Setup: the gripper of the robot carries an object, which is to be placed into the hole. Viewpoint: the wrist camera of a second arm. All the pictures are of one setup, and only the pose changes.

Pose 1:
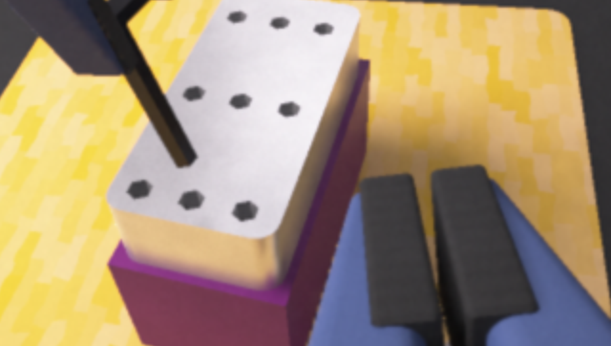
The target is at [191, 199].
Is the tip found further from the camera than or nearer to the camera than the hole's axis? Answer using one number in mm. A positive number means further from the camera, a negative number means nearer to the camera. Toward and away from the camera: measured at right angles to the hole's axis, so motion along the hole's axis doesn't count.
0.8
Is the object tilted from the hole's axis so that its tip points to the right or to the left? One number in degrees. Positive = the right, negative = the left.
11
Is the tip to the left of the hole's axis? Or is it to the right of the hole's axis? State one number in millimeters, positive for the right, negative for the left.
1.4

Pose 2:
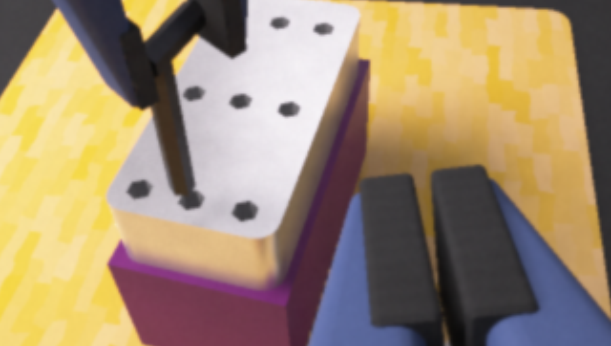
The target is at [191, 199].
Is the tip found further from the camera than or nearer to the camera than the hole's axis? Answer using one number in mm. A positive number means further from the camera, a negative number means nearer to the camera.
-3.5
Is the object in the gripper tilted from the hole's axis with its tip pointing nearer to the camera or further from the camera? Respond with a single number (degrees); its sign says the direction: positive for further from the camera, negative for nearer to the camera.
4
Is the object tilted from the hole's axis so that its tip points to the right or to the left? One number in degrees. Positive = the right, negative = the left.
-1
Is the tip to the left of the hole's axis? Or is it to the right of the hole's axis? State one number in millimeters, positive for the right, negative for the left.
-1.8

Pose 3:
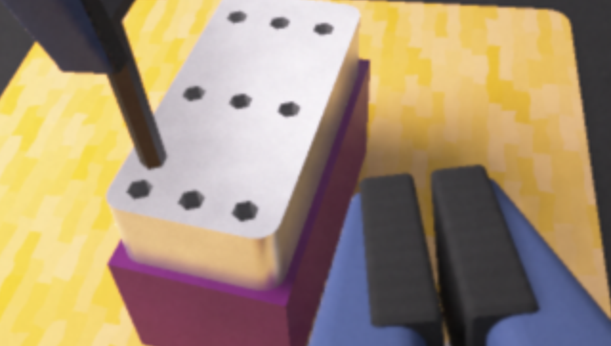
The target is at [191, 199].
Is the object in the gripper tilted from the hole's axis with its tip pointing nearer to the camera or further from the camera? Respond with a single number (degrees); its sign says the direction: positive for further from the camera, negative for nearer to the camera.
4
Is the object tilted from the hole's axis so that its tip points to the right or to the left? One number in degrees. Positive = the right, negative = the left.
2
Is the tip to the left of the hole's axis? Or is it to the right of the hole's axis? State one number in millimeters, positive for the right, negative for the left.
-8.6
